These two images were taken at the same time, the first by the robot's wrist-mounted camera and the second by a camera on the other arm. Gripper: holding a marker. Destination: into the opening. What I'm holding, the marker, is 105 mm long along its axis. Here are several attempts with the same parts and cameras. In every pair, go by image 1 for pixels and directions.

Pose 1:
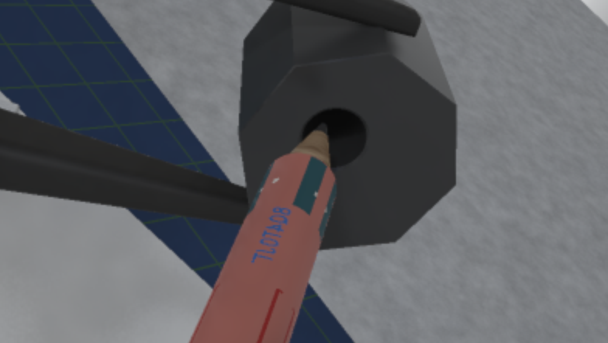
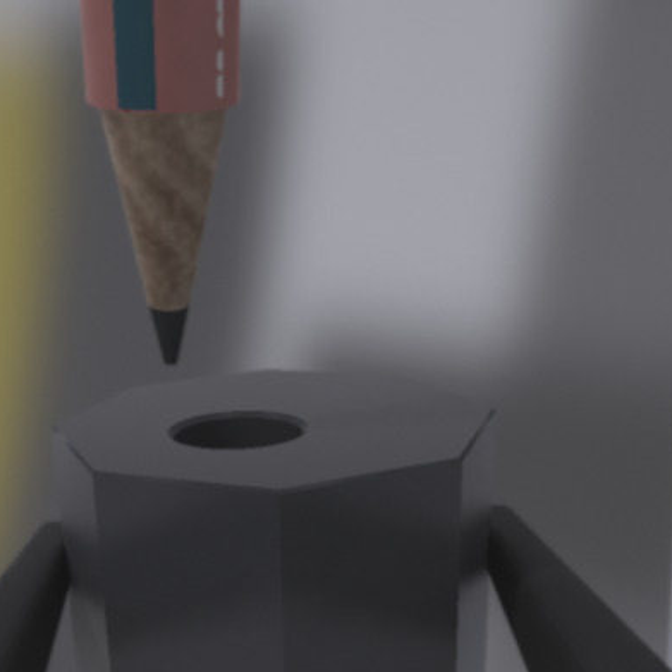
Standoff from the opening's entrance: 9 mm

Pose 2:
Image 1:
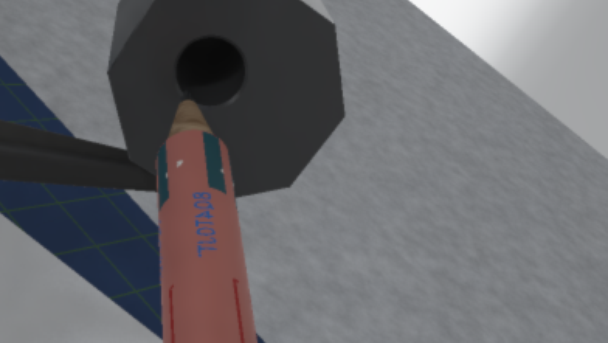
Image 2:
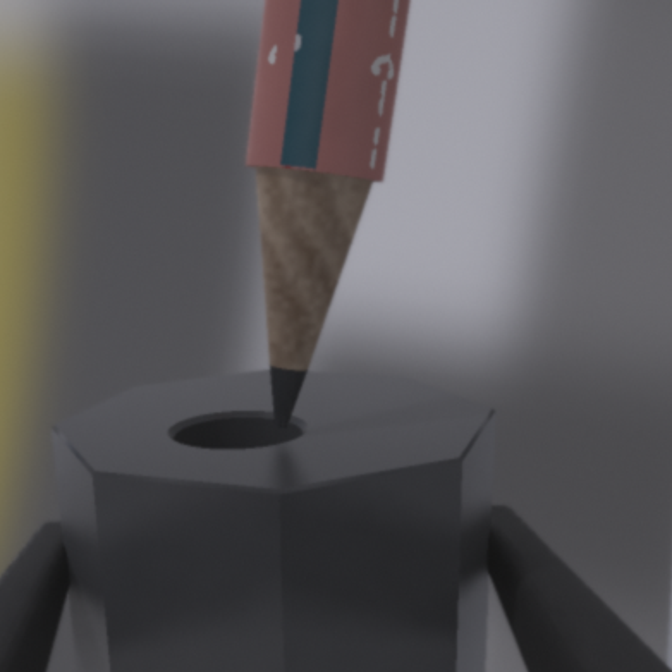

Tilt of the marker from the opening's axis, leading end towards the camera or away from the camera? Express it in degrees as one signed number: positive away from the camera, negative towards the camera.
-10
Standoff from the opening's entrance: 1 mm

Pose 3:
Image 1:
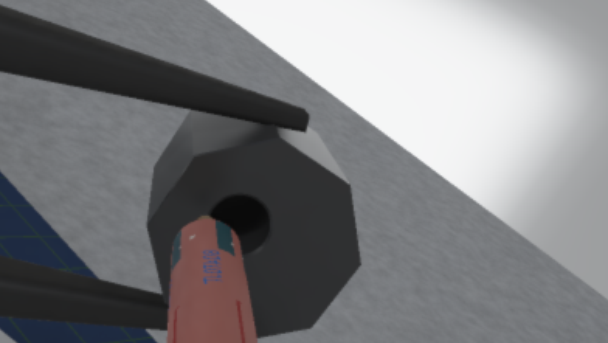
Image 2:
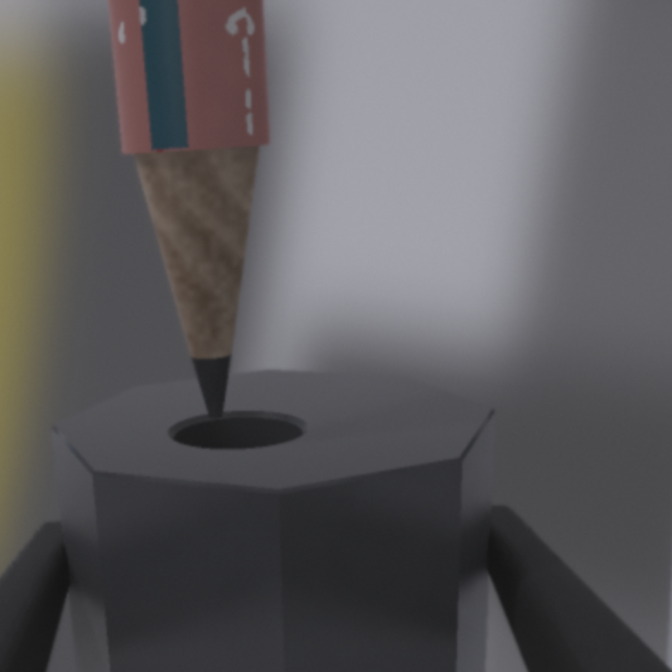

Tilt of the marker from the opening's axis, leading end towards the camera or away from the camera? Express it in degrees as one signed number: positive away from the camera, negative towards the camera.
1
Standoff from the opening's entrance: 4 mm

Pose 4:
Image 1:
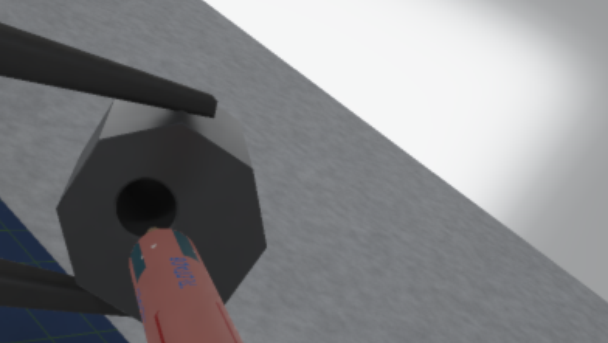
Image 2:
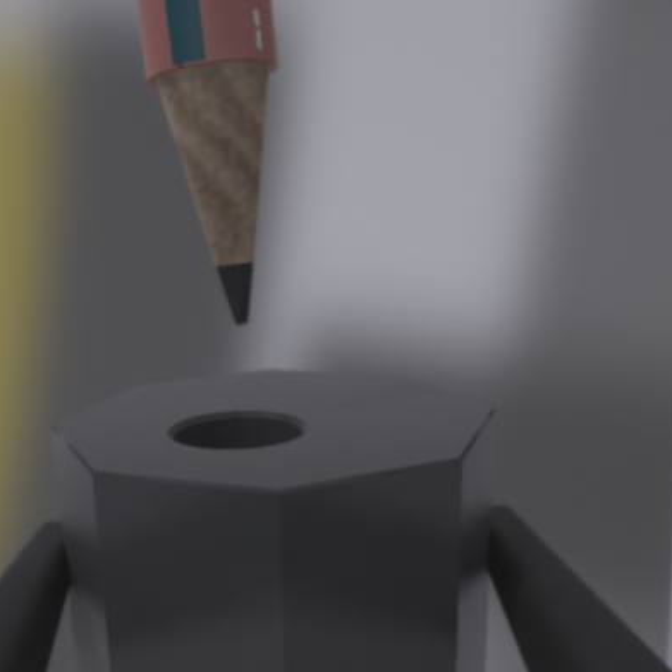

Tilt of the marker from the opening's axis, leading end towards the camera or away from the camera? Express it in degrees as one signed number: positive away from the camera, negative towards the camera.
4
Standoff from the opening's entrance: 11 mm

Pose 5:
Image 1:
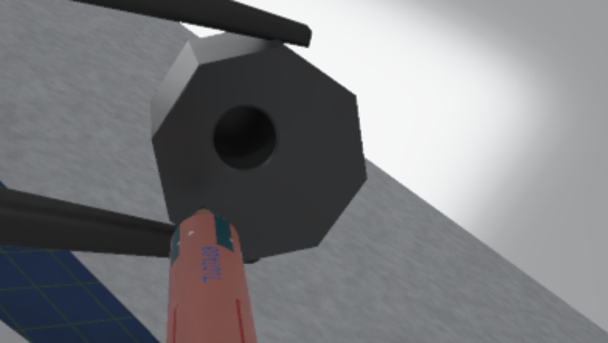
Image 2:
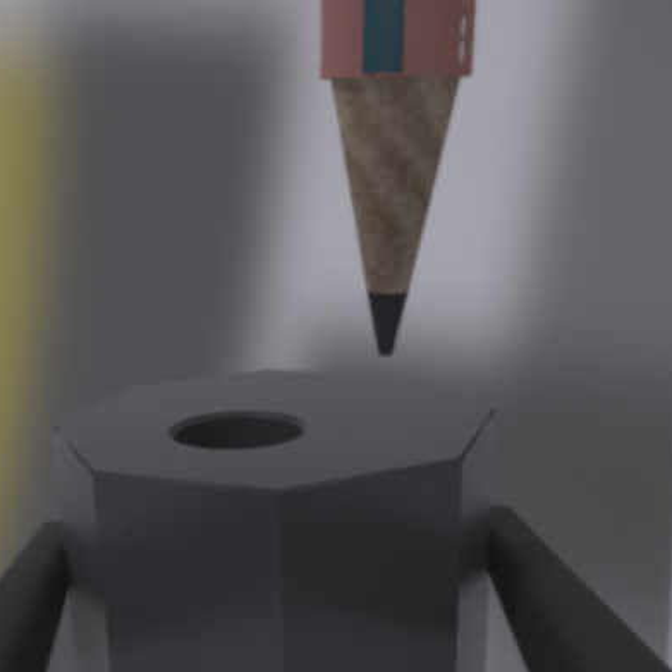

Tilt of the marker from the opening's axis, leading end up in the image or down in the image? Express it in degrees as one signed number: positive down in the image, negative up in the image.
-1
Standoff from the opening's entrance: 9 mm
